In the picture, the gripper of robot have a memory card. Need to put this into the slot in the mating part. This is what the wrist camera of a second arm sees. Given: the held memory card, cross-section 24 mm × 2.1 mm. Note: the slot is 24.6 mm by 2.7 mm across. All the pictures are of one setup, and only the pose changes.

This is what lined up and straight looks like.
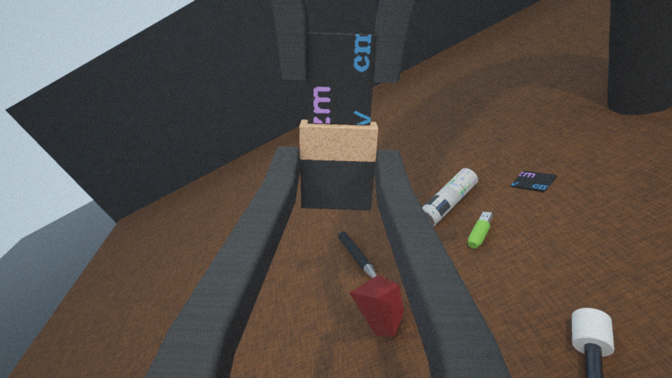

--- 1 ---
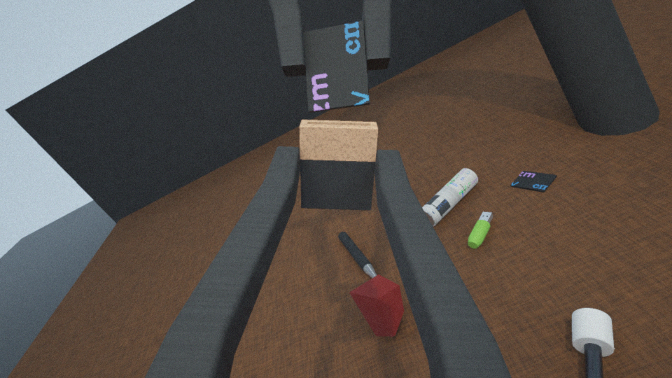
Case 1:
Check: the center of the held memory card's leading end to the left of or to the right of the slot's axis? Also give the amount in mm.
0 mm
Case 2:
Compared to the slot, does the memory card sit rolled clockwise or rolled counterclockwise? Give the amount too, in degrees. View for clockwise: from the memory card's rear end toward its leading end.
clockwise, 12 degrees
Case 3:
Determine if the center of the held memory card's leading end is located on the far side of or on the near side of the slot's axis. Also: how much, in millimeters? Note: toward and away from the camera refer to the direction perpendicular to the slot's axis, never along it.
far side, 2 mm
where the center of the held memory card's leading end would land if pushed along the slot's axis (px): [338, 121]
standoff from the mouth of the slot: 5 mm

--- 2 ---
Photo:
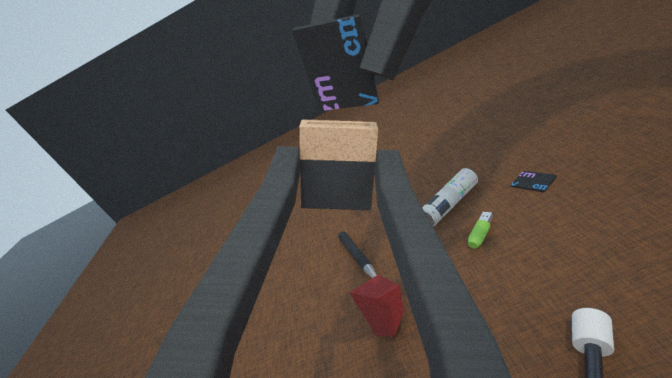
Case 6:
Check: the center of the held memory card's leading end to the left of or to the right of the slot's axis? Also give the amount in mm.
right, 3 mm
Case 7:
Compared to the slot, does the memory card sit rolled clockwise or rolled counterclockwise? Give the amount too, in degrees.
clockwise, 15 degrees
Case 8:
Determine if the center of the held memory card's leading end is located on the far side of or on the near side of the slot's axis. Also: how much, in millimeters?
far side, 3 mm
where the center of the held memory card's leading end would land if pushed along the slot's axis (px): [347, 121]
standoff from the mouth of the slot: 6 mm

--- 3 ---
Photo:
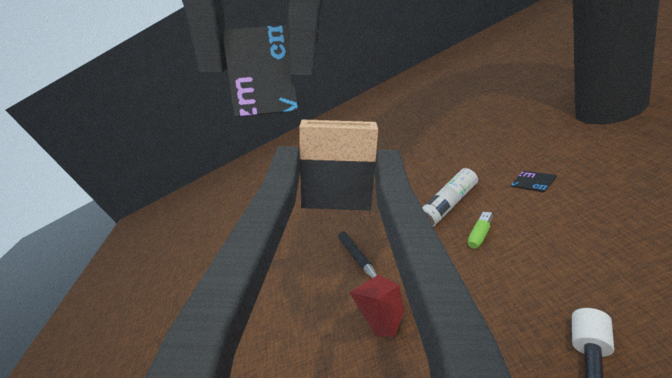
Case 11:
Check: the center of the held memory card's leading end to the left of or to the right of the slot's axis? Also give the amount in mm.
left, 28 mm
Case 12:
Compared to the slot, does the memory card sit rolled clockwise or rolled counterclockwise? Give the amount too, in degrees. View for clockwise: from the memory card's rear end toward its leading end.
counterclockwise, 11 degrees
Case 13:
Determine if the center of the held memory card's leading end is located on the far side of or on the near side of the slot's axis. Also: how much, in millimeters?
far side, 3 mm
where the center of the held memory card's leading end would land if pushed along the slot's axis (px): [266, 121]
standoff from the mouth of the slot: 3 mm

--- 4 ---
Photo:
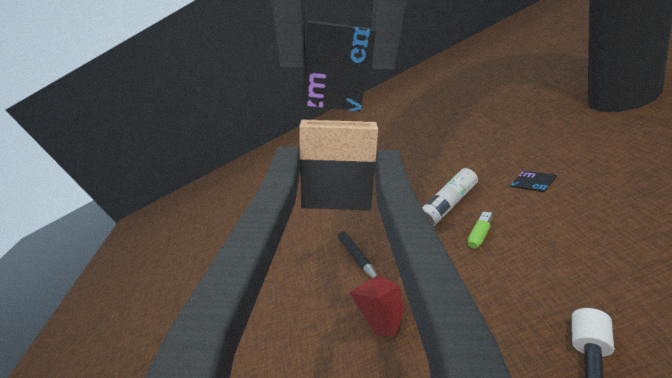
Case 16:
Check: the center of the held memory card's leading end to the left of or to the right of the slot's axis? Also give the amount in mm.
left, 3 mm
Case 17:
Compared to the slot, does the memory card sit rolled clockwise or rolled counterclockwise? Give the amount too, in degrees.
counterclockwise, 2 degrees
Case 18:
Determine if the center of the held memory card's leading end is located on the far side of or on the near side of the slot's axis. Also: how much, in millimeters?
far side, 11 mm
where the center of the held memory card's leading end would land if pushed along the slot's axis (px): [331, 115]
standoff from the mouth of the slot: 3 mm

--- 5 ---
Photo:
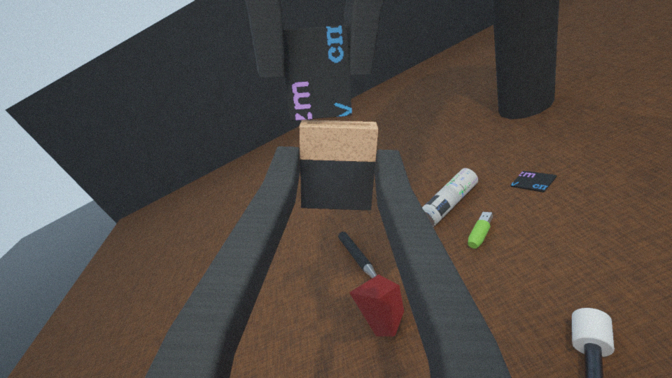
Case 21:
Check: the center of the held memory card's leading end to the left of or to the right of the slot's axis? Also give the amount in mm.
left, 7 mm
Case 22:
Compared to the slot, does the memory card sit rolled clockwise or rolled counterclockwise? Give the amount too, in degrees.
counterclockwise, 5 degrees
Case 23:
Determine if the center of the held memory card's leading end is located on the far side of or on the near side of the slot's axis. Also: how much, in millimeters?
far side, 1 mm
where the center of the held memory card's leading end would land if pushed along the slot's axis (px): [321, 122]
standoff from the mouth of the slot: 2 mm

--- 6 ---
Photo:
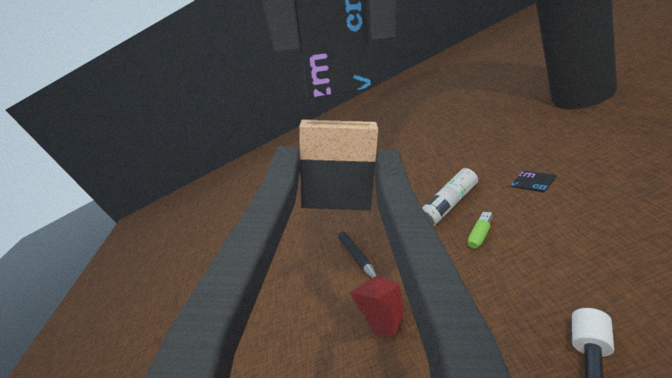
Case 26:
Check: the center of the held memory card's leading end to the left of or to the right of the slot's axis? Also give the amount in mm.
0 mm
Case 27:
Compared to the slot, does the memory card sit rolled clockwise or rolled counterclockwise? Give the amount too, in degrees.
counterclockwise, 19 degrees
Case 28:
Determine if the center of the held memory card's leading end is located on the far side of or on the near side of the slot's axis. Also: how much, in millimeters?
near side, 3 mm
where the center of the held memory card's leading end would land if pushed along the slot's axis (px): [338, 126]
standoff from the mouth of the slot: 13 mm

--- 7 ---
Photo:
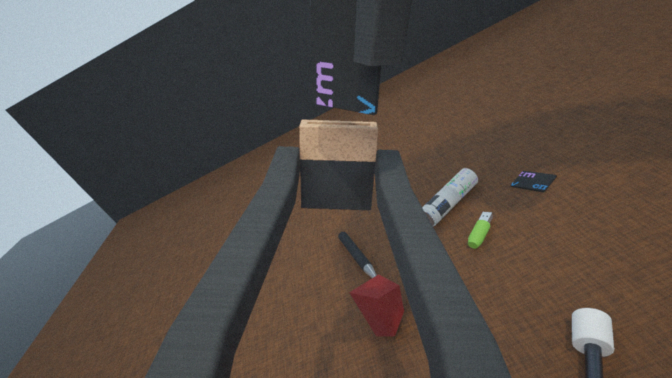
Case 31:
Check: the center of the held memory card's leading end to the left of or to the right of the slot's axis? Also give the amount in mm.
right, 1 mm
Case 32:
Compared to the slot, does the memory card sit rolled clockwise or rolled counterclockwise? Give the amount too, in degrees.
clockwise, 30 degrees
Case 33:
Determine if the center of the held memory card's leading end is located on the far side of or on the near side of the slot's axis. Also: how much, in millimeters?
near side, 18 mm
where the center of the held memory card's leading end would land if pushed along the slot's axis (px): [341, 140]
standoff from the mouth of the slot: 11 mm
